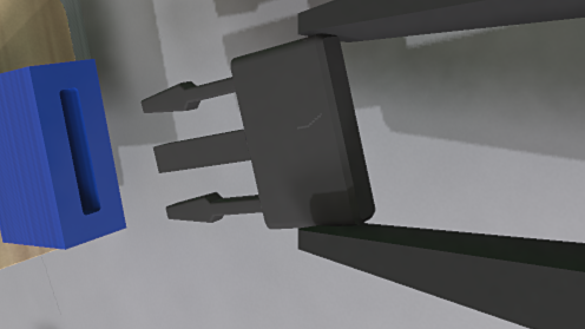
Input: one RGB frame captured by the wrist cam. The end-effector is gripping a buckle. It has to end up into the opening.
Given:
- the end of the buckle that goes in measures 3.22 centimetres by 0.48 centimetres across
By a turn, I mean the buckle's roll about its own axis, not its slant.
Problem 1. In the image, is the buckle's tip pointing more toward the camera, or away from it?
Away
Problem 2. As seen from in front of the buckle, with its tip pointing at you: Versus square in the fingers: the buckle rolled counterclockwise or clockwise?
Clockwise
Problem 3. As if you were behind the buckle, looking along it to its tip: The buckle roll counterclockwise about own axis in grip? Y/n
Yes
